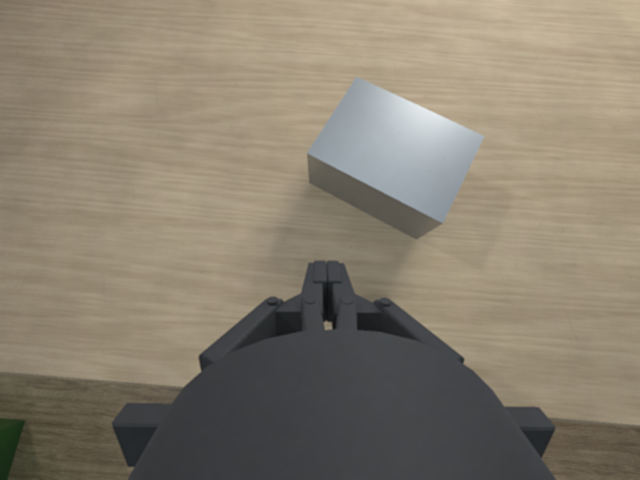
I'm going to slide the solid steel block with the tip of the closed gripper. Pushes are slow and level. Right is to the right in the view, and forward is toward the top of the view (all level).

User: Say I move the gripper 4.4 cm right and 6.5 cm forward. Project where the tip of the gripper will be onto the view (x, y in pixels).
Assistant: (395, 175)

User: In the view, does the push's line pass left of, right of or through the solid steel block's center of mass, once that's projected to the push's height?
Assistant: Right of it

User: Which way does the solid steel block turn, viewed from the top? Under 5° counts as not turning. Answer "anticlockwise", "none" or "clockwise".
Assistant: anticlockwise

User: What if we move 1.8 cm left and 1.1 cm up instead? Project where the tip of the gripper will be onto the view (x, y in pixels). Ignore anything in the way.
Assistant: (292, 277)
